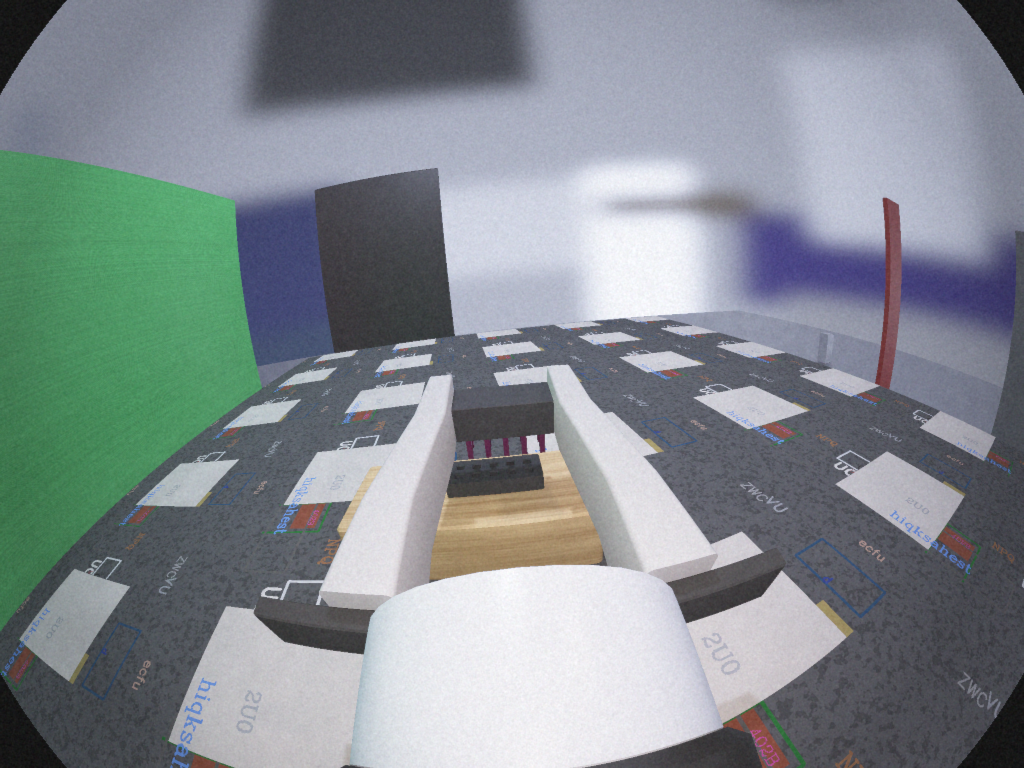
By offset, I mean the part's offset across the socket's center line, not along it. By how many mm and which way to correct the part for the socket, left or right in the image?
6.9 mm left
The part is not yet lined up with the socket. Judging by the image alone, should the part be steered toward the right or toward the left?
Toward the left
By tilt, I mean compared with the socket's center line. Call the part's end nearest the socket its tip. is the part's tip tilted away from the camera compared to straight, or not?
yes
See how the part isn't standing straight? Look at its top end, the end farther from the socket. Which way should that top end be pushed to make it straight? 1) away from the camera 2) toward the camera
1
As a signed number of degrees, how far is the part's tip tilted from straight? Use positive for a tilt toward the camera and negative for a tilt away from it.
-11°
